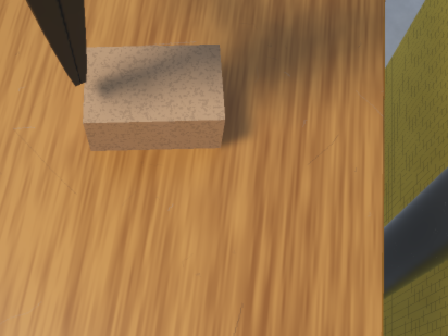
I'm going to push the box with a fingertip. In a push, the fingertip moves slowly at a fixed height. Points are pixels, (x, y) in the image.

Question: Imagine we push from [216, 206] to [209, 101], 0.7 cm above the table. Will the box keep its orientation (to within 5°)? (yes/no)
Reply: no
